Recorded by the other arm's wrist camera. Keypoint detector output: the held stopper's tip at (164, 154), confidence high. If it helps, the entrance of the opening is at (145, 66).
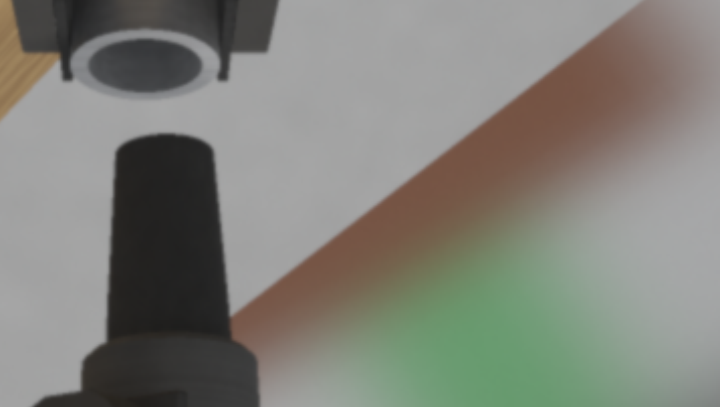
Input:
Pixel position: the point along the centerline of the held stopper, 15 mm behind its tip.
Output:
(167, 269)
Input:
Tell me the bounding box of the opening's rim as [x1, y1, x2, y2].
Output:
[87, 38, 202, 92]
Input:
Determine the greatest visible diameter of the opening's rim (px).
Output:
114
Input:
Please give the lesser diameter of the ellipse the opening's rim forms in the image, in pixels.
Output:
54
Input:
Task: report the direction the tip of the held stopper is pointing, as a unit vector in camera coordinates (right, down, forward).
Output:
[-0.01, -0.84, 0.54]
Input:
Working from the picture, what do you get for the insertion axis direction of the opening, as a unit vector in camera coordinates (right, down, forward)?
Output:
[0.00, -0.85, 0.52]
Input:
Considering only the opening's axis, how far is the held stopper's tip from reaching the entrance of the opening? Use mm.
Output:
13.0 mm
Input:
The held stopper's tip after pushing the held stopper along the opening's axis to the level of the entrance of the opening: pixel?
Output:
(163, 63)
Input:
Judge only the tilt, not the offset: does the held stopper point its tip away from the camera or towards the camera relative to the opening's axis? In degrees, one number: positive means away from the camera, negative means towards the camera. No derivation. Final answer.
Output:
1
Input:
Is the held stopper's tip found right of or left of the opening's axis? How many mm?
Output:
2.4 mm right
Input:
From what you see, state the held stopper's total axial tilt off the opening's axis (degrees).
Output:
1
